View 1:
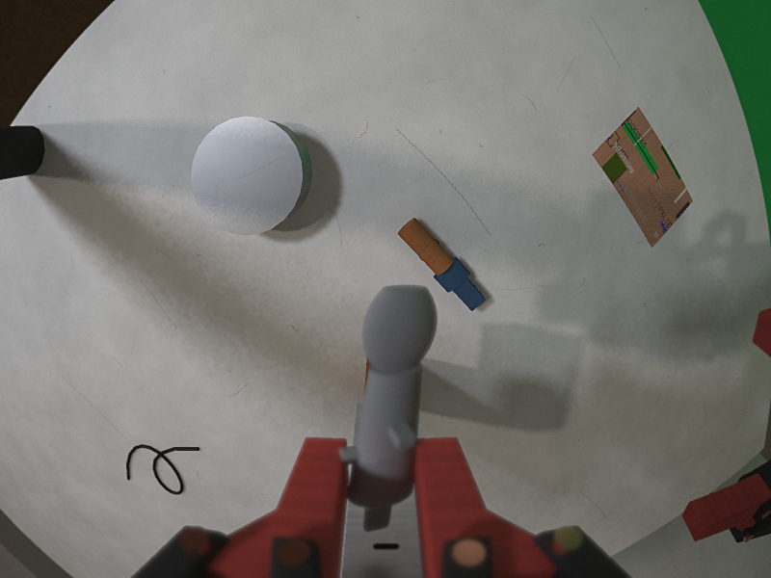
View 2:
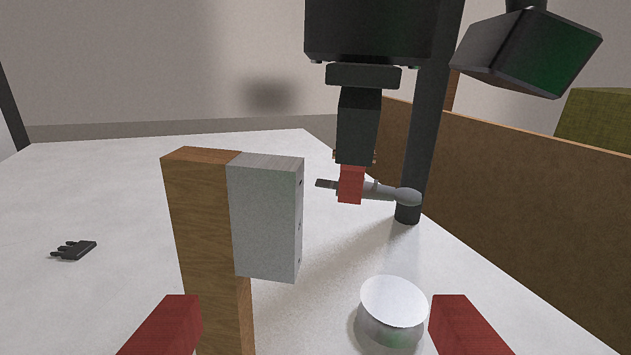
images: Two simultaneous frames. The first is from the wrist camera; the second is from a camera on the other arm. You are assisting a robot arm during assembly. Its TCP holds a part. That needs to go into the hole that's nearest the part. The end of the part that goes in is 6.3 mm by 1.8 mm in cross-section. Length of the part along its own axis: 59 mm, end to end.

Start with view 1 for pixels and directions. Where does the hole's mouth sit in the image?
[386, 546]
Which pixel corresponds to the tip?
[375, 527]
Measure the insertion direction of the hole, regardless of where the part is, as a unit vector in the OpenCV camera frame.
[0.00, 0.95, 0.32]
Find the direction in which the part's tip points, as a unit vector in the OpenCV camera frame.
[-0.09, 0.95, 0.30]
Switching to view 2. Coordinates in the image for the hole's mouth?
[300, 182]
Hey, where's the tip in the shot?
[316, 182]
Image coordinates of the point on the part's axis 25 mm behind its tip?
[358, 188]
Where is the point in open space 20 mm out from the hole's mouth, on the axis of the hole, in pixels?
[334, 186]
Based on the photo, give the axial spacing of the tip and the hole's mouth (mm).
8.7
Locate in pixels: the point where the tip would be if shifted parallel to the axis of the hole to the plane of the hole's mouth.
[301, 180]
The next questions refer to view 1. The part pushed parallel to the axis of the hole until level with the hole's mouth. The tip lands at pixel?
[376, 546]
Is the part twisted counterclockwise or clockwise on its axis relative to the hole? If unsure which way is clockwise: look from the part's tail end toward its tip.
Counterclockwise
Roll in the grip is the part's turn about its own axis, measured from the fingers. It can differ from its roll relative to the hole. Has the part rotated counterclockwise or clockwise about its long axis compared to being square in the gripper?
Counterclockwise
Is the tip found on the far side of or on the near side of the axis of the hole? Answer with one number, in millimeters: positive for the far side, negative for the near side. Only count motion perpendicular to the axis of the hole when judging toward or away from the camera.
-0.1
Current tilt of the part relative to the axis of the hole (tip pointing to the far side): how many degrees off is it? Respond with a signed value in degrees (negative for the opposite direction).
-1
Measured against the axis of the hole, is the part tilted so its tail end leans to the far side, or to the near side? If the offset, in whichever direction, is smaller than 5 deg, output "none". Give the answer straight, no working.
none
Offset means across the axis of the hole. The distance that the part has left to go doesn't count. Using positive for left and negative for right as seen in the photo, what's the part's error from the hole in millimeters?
+2.5 mm
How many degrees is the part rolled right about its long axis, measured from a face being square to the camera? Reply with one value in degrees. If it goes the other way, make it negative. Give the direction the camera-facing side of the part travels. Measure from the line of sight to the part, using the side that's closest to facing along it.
+25
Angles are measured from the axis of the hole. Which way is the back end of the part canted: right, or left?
It's canted right.
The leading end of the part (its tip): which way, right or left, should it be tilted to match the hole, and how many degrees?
Right, 5°
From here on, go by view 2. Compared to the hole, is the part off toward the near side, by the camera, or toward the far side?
Toward the far side, 2.2 mm.
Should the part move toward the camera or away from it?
toward
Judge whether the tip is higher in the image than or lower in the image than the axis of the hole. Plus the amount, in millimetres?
1.1 mm higher
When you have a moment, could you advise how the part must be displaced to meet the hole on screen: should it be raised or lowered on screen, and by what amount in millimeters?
Lowered, 1.1 mm
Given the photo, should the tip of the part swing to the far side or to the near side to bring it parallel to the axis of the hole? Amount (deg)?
4 deg to the near side
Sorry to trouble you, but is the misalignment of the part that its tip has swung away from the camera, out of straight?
Yes
